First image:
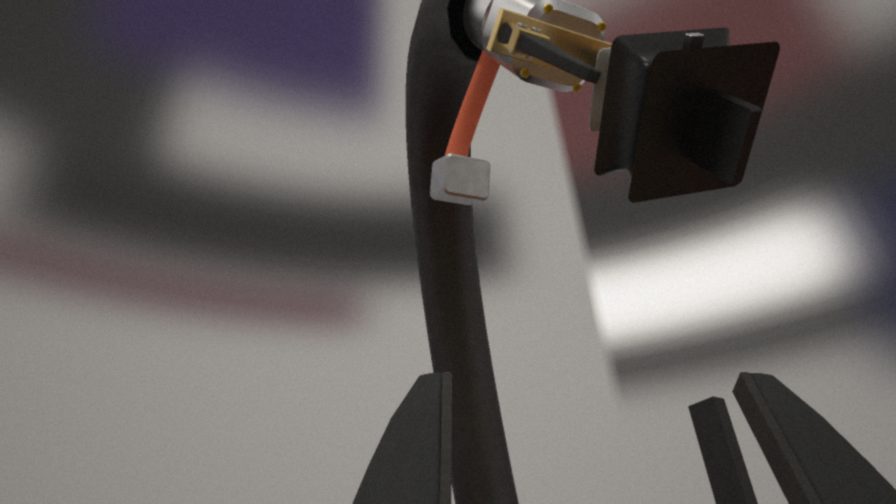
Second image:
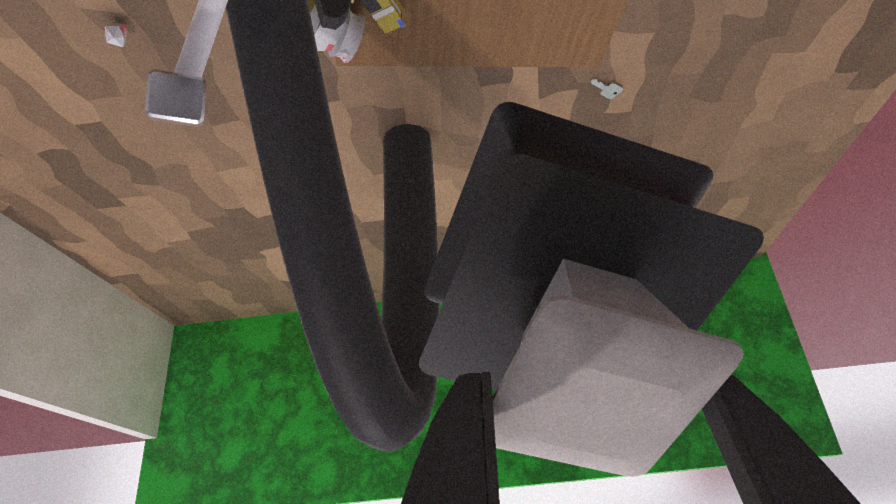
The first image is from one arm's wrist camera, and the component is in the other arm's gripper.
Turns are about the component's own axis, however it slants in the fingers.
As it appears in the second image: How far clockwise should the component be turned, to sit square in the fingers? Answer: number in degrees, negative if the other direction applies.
-18
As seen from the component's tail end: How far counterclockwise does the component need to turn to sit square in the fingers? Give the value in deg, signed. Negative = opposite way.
+18
